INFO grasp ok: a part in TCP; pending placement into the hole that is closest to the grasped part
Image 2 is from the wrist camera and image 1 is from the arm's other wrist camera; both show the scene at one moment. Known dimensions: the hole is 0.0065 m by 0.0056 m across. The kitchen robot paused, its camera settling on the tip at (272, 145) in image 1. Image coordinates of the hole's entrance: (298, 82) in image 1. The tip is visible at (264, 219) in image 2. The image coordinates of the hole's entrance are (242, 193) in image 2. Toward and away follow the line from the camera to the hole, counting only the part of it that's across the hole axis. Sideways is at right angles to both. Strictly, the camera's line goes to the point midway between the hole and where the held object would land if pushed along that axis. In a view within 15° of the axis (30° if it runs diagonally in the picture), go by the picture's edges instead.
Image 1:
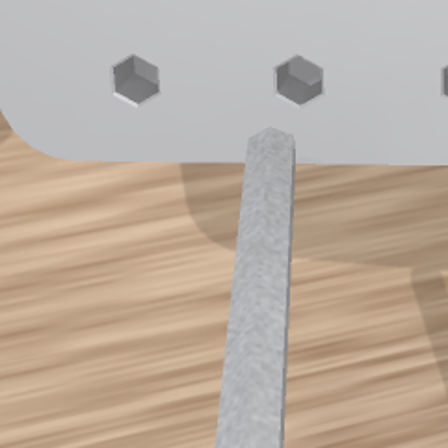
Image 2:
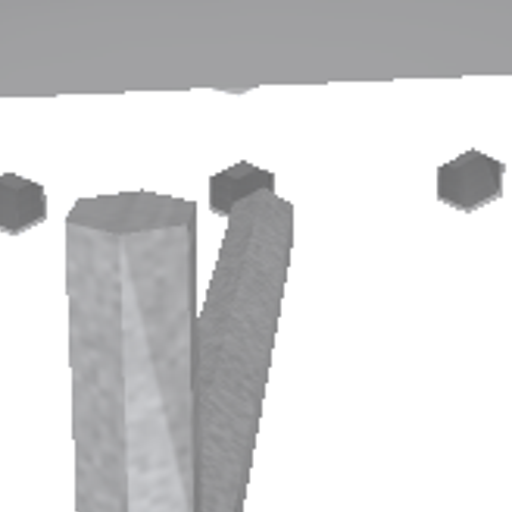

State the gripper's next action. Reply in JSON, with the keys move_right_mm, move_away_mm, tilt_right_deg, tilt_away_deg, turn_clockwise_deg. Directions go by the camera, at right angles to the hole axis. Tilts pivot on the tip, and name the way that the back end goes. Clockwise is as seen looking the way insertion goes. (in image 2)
{"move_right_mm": -1.6, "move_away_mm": 3.8, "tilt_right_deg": 7, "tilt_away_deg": 17, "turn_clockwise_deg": 0}
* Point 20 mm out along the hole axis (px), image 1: (259, 150)
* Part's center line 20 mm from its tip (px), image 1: (262, 278)
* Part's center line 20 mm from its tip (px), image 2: (242, 309)
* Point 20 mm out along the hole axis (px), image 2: (259, 331)
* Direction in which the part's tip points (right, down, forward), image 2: [0.10, -0.30, 0.95]
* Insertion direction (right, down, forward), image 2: [-0.06, -0.55, 0.83]
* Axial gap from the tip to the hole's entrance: 10.0 mm
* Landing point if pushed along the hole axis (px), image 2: (255, 155)
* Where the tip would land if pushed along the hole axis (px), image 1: (290, 111)
